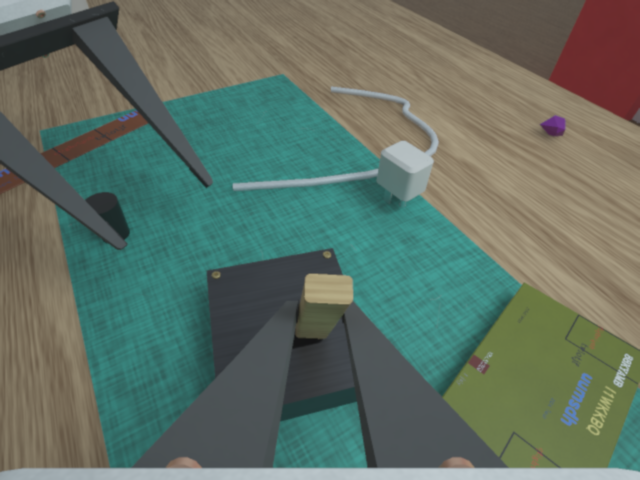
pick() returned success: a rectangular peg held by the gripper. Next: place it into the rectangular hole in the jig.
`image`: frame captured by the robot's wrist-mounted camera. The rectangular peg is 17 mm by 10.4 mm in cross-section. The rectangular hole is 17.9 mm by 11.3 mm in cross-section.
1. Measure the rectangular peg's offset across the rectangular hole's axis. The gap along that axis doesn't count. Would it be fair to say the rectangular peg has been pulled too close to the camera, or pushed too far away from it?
pushed
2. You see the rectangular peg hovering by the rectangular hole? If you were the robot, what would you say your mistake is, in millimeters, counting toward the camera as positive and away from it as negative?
-1.5 mm
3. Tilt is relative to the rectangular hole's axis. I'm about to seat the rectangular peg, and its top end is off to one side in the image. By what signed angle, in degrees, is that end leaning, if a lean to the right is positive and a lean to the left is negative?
4°
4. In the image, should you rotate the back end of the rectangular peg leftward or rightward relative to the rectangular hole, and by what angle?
Leftward, 4°
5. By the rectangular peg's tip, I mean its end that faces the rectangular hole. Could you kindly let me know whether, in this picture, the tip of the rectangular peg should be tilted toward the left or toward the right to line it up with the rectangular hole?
The tip should be tilted toward the right.
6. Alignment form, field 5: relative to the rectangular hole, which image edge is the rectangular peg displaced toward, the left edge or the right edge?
Right edge
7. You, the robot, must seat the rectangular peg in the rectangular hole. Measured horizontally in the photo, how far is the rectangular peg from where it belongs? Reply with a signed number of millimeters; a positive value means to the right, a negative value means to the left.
+4.3 mm
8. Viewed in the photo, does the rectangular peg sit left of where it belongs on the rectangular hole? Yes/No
No
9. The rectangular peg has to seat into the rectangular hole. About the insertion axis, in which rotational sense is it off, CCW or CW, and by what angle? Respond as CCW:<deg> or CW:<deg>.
CW:15
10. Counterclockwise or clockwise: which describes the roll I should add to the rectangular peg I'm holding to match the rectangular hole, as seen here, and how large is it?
Counterclockwise, 15°.
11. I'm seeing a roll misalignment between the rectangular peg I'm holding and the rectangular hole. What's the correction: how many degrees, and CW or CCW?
15° CCW
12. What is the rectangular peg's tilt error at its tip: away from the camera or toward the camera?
The tip is off by 19° away from the camera.
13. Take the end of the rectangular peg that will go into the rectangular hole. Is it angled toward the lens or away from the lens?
Away from the lens
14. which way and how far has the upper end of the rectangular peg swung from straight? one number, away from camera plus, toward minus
-19°
